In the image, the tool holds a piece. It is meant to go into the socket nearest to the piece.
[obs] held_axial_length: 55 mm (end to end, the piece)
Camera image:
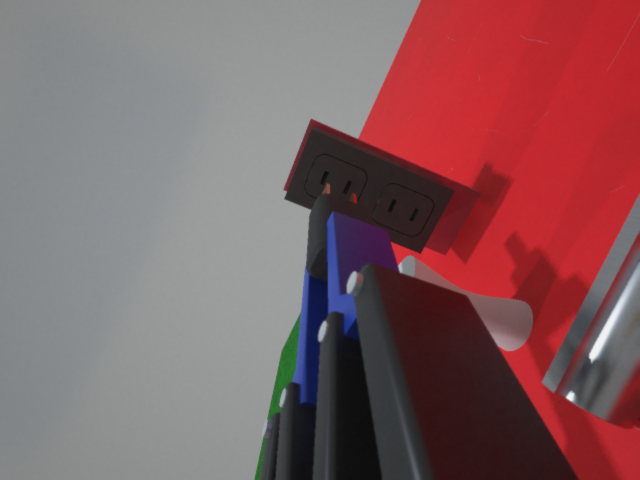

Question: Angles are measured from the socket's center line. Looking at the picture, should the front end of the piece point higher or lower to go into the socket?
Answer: lower

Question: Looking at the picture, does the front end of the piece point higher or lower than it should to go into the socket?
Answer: higher
